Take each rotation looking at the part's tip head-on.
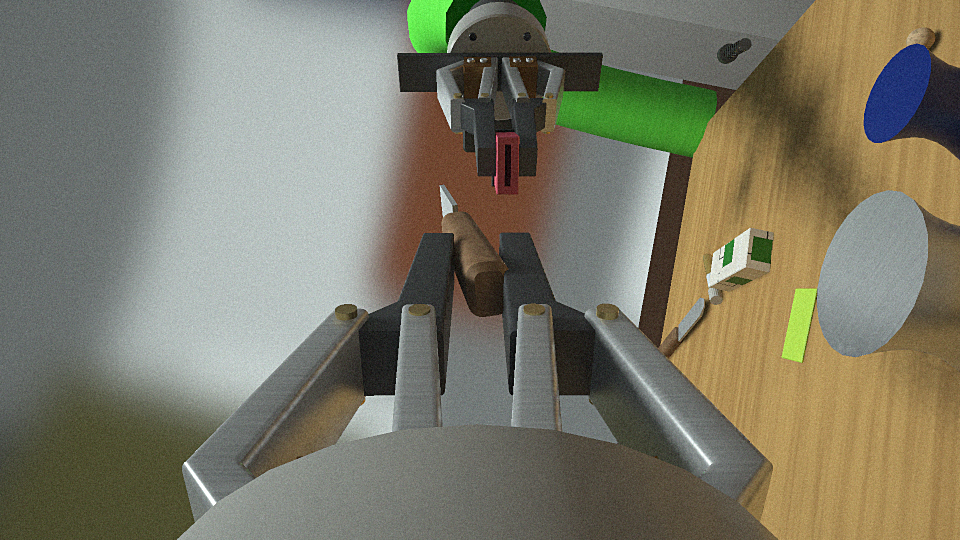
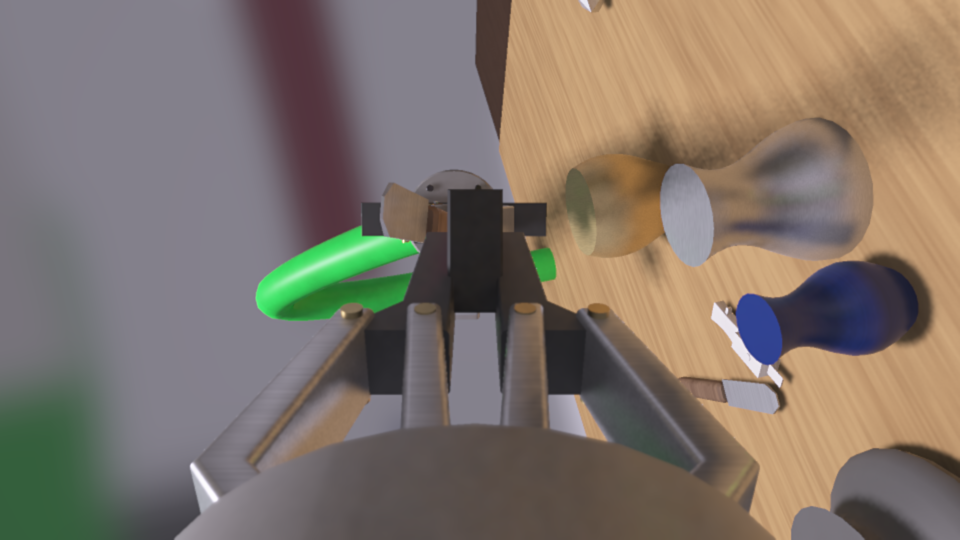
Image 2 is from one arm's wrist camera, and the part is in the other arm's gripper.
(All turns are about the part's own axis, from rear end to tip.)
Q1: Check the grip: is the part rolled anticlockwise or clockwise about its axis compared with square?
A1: Clockwise

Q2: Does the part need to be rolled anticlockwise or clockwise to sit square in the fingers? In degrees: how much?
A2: Anticlockwise, 5.0°
